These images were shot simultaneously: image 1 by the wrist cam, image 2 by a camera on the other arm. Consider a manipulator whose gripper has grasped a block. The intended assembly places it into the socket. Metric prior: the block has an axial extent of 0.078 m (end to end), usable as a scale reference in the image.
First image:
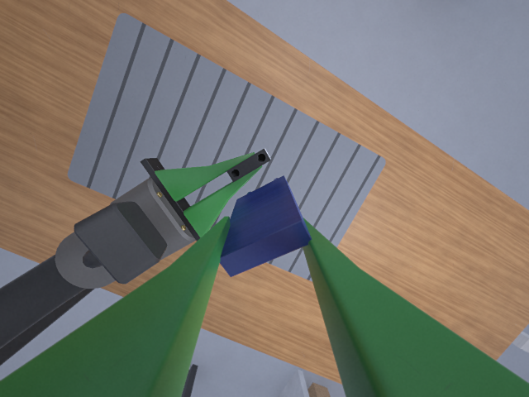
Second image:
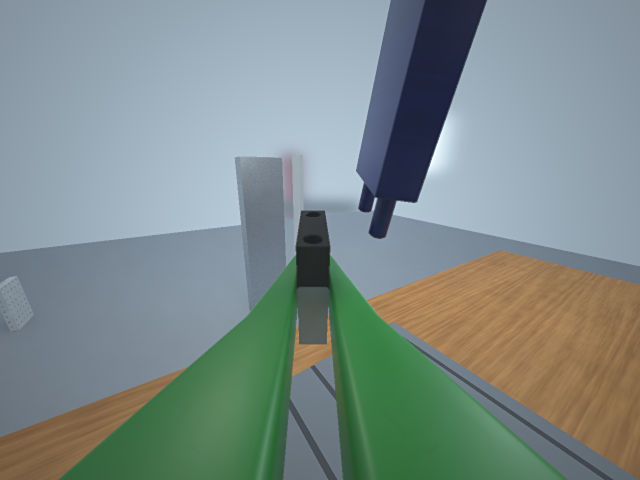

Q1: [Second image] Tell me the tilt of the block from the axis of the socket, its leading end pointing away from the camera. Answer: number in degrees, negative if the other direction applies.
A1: +0.7

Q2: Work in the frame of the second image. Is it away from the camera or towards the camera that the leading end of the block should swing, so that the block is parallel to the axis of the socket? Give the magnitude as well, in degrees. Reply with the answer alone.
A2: towards, 0.7°

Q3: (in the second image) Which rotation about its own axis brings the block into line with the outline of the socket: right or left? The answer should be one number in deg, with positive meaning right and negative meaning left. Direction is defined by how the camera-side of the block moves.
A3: +2.1

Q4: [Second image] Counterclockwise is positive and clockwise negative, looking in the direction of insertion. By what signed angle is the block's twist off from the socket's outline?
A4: -2.1°

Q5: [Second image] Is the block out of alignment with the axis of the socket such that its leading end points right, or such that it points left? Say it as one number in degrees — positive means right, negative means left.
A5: -7.2

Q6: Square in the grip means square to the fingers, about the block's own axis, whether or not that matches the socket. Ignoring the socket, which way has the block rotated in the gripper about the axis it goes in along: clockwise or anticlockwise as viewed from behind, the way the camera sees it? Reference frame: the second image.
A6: anticlockwise

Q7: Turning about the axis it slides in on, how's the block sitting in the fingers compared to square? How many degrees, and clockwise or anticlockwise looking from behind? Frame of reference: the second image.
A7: 28.1 degrees anticlockwise

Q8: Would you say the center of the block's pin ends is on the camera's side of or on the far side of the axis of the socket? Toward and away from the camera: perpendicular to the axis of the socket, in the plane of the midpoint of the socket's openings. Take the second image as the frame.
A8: far side

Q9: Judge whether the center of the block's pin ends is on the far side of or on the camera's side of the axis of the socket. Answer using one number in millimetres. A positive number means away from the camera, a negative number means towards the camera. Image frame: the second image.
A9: +4

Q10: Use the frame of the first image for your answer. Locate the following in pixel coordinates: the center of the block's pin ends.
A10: (263, 188)

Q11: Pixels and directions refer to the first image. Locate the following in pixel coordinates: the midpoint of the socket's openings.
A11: (248, 165)

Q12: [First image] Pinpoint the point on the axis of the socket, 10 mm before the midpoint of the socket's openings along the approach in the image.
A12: (246, 167)

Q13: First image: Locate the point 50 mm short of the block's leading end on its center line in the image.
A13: (263, 217)

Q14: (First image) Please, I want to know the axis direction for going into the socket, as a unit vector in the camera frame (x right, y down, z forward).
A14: [0.06, -0.26, 0.96]

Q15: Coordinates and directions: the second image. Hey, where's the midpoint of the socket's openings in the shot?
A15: (313, 225)

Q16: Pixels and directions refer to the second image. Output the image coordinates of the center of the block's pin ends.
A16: (369, 221)

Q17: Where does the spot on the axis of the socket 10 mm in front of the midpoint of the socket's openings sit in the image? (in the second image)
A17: (313, 197)

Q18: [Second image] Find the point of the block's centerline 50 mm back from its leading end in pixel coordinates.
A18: (415, 44)

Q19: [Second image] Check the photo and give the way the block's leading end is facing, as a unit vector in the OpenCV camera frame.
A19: [-0.12, 0.88, 0.46]

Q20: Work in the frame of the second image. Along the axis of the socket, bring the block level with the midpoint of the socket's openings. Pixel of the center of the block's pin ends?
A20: (369, 223)

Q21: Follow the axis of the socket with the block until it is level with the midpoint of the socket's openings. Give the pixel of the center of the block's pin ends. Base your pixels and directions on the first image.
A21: (263, 187)
